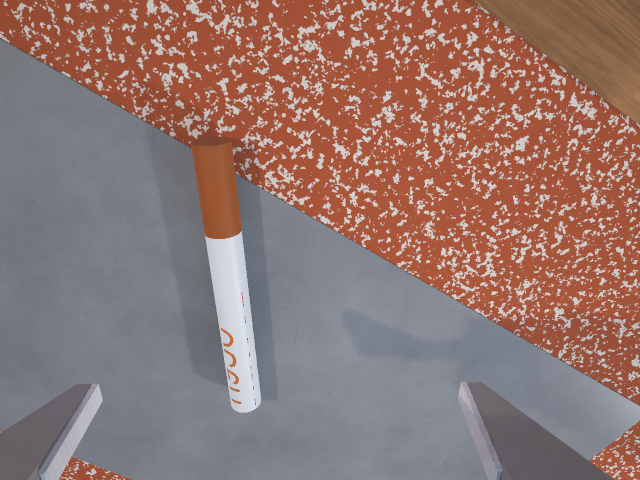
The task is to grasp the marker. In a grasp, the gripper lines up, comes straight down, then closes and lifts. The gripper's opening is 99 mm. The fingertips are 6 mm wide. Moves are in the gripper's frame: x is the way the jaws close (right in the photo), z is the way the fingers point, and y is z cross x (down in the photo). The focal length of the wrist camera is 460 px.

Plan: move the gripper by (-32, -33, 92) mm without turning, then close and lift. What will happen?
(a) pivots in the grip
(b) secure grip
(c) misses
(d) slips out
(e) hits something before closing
b

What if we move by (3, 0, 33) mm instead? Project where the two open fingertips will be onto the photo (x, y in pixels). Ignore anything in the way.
(151, 320) and (440, 319)

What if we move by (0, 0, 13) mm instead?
(120, 360) and (446, 359)

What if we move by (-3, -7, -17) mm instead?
(51, 419) and (468, 416)

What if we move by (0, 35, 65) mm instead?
(180, 343) and (407, 342)

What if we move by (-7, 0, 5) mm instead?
(83, 377) and (428, 376)

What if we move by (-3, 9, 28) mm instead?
(132, 351) and (423, 350)
